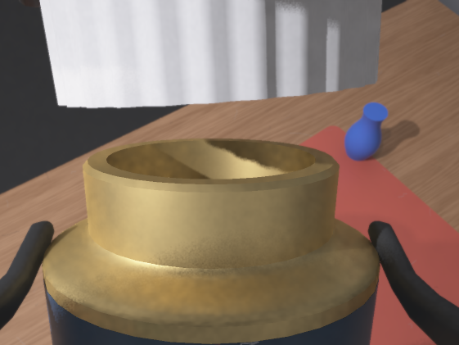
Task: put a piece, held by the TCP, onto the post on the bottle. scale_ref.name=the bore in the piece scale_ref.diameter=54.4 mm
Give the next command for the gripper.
Tilt the piece's rear end 4 deg right, pivoting on its leading end. Shift the piece 0.9 mm left and 4.4 mm farther from the camera. Then slide it straight on.
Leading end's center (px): (215, 89)
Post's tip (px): (211, 155)
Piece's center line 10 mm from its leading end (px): (212, 33)
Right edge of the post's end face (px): (331, 155)
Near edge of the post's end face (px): (210, 184)
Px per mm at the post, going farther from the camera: 0.8
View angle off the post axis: 80 deg
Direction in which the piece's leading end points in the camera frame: [0.07, 0.93, 0.37]
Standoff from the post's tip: 13.7 mm
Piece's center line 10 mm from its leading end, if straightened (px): (215, 33)
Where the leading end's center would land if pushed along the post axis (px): (215, 159)
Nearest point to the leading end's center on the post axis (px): (211, 88)
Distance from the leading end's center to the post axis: 4.5 mm
